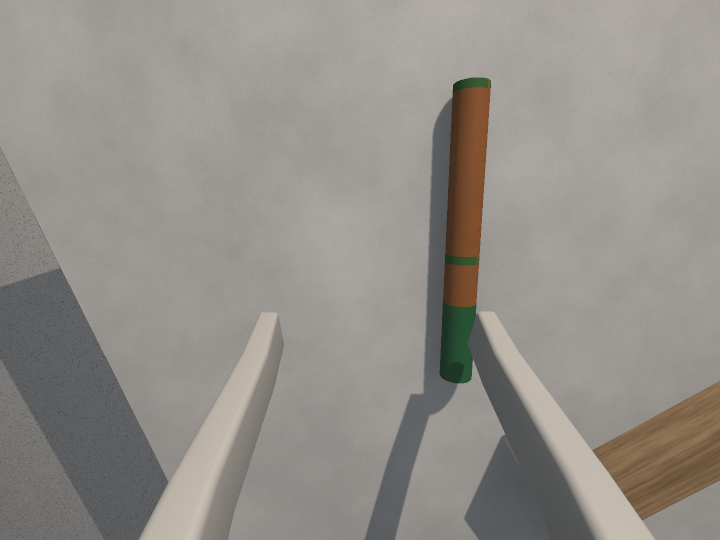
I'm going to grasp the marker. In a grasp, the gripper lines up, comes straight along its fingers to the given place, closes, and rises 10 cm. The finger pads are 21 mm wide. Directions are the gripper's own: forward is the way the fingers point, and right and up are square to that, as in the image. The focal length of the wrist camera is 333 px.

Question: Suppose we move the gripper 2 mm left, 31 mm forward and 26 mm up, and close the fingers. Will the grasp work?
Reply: No

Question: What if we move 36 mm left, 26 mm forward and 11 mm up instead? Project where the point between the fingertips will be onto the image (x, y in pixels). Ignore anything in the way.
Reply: (299, 274)
